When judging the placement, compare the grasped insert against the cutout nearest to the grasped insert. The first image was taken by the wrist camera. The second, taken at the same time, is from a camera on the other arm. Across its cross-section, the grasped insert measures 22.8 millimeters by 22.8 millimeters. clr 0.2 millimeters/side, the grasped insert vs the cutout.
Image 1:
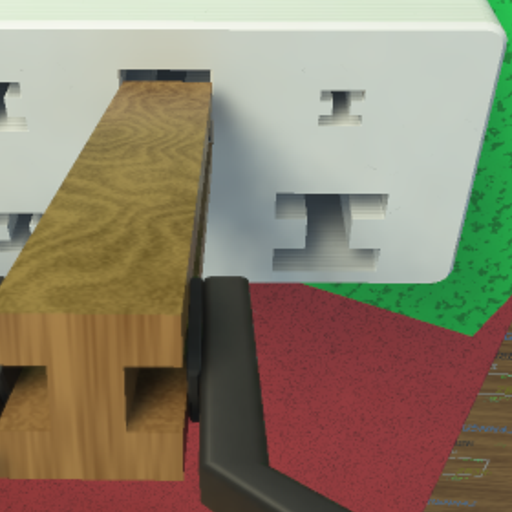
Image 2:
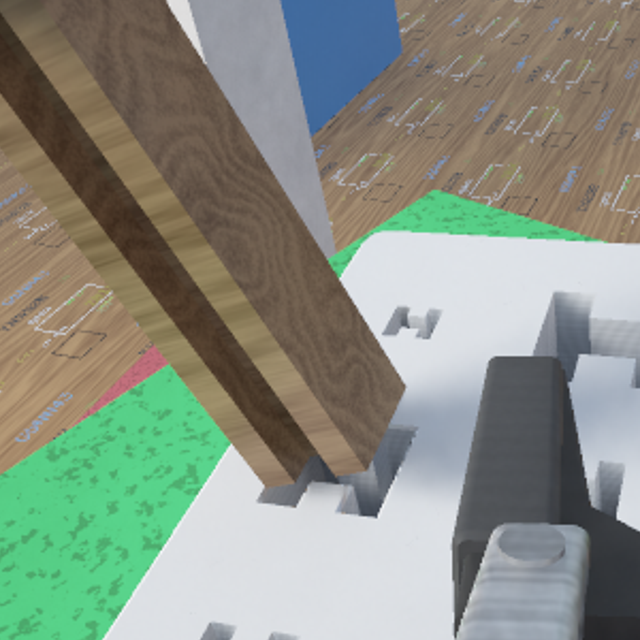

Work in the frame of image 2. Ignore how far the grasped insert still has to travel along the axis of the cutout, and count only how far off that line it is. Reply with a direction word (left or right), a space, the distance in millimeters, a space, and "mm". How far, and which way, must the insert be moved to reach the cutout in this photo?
left 0.8 mm
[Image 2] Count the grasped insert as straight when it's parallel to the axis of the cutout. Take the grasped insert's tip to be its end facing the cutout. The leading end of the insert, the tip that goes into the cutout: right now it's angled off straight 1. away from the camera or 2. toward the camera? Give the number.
2
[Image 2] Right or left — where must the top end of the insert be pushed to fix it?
It must be pushed to the right.
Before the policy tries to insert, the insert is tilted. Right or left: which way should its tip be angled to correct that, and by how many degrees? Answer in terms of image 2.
Left, 17 degrees
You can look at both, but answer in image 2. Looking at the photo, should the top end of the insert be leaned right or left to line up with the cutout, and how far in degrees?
Right, 17°
